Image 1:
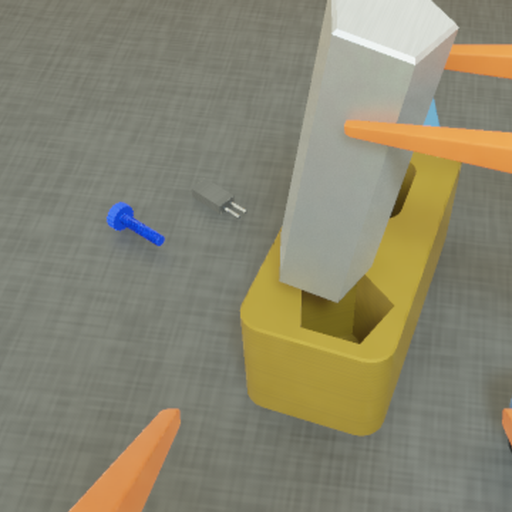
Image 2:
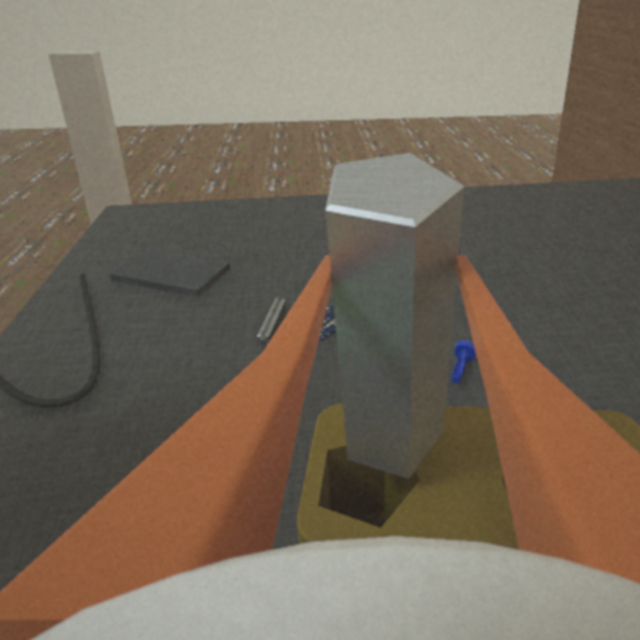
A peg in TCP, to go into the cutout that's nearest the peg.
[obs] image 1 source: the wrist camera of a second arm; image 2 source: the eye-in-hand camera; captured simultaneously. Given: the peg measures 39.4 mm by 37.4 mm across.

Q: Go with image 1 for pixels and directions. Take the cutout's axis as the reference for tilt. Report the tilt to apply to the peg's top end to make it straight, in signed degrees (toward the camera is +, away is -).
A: -3°
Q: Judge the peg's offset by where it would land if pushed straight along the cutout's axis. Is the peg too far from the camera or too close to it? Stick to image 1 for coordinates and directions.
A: Too far from the camera, by 12.5 mm.
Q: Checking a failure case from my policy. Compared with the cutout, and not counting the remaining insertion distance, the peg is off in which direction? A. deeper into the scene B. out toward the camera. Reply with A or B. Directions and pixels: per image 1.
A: A
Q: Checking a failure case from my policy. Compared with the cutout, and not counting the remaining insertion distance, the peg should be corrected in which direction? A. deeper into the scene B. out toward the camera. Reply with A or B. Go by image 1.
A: B
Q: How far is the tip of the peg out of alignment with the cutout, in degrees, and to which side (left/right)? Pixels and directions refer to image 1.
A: 9 degrees, left
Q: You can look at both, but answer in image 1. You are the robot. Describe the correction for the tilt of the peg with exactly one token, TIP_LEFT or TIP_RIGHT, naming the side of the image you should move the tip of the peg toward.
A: TIP_RIGHT
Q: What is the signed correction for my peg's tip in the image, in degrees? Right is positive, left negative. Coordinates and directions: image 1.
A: 9°
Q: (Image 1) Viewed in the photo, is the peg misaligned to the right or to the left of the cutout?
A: Left
